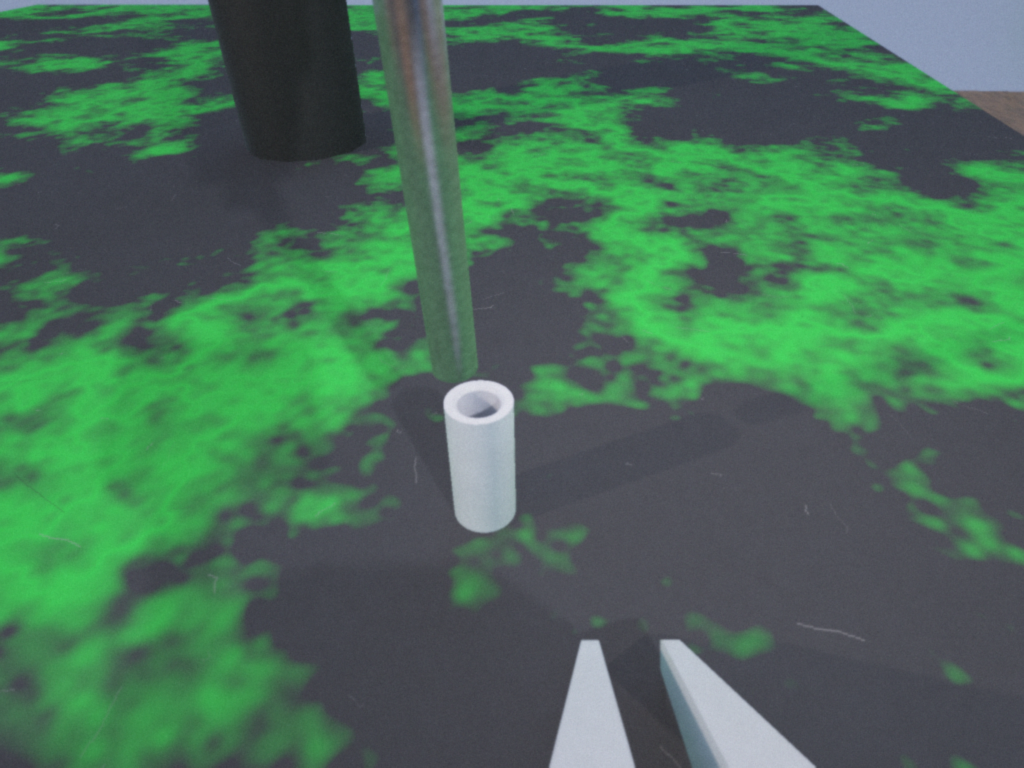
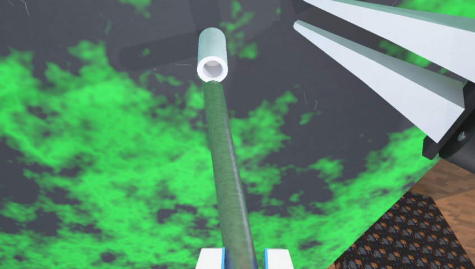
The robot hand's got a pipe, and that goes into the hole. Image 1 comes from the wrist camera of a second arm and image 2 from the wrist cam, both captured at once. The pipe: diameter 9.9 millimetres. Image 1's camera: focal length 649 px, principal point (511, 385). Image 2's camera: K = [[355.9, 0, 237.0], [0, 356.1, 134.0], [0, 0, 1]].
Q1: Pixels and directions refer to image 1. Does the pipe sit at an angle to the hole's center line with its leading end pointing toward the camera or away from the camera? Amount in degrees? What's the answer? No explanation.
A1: Away, 5 degrees
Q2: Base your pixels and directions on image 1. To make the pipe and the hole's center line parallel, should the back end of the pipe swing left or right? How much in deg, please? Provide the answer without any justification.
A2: Right, 2 degrees
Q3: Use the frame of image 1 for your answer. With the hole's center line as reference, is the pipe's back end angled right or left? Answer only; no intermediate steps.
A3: Left
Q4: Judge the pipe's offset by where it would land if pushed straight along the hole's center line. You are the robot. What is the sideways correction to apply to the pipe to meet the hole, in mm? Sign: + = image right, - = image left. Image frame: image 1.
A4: +4.7 mm
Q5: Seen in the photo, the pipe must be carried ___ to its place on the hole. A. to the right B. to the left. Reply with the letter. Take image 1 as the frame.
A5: A
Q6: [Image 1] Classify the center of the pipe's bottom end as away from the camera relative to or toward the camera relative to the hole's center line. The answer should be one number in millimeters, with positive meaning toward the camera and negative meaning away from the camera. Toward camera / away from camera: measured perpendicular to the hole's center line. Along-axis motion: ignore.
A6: 0.5
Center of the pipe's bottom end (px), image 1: (454, 367)
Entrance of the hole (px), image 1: (478, 401)
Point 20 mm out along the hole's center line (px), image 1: (474, 326)
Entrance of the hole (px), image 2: (212, 70)
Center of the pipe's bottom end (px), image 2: (212, 88)
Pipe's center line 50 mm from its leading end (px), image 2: (224, 160)
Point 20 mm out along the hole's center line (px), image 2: (212, 91)
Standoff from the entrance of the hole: 10.3 mm
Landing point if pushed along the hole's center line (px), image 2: (212, 78)
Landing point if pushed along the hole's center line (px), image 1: (458, 404)
